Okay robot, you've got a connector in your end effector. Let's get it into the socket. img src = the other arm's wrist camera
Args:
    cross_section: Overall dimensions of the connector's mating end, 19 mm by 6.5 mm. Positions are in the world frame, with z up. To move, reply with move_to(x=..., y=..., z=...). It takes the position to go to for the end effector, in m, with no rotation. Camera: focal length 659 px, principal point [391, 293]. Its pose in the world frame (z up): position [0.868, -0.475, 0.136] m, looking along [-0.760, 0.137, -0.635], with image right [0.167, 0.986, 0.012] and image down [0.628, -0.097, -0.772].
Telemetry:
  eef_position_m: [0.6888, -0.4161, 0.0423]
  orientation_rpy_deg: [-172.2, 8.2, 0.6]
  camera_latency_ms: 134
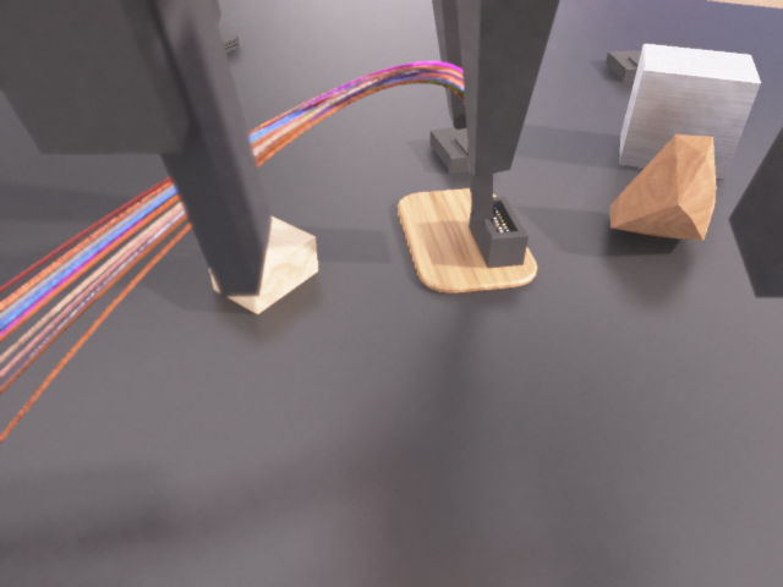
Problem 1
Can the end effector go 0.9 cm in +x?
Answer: move_to(x=0.6978, y=-0.4161, z=0.0423)

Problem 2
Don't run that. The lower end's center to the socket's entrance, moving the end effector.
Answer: move_to(x=0.6886, y=-0.4091, z=0.0362)

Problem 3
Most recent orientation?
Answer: [-172.2, 8.2, 0.6]
